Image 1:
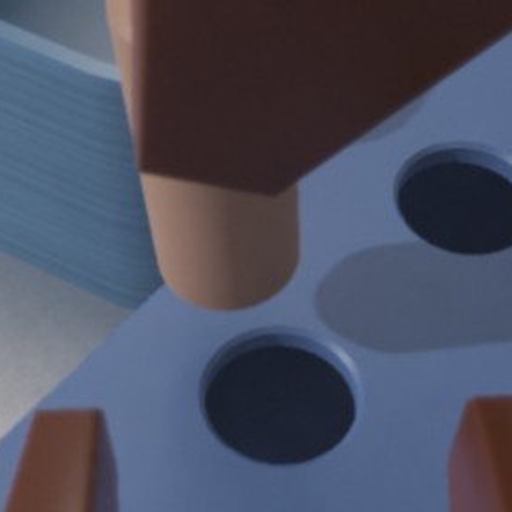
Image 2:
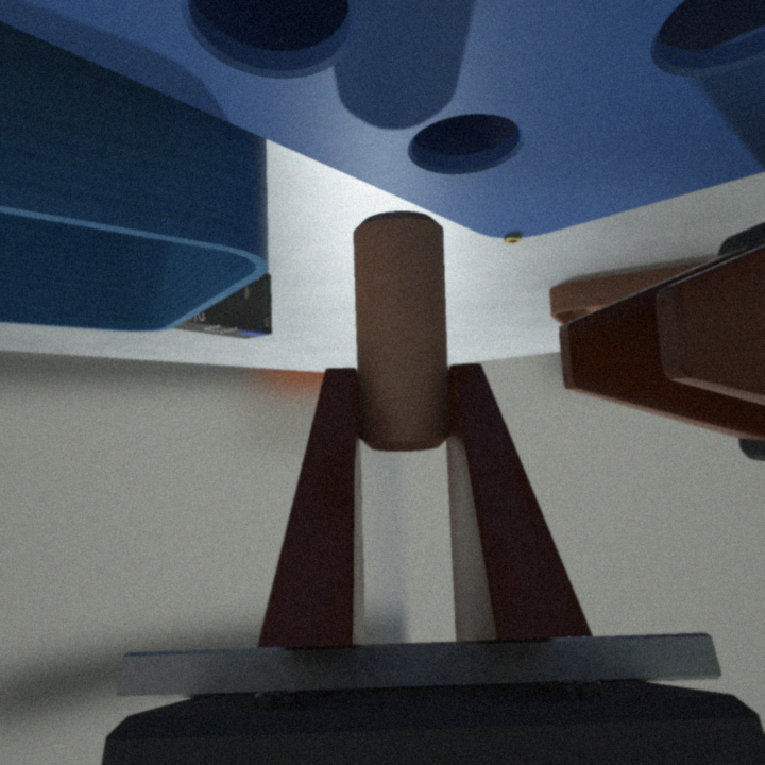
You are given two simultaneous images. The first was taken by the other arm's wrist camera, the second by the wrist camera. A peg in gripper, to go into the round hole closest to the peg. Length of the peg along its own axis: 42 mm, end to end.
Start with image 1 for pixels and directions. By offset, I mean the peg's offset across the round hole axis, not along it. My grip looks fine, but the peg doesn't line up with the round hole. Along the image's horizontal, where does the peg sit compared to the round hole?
To the left of it.
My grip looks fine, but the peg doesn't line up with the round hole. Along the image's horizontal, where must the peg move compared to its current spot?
To the right of it.
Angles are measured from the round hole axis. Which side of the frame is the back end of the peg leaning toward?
Left
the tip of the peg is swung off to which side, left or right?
right
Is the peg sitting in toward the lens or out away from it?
out
